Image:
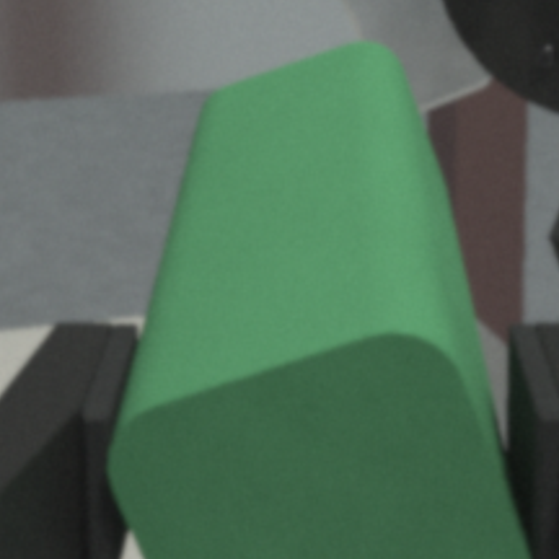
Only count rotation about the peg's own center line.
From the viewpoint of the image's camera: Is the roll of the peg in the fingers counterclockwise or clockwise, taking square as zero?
Counterclockwise

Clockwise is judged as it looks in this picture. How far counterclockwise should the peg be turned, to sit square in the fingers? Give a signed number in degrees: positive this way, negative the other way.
-20

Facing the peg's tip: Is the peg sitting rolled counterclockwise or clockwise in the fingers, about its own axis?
Clockwise

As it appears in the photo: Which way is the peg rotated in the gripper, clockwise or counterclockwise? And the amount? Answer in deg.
20° counterclockwise
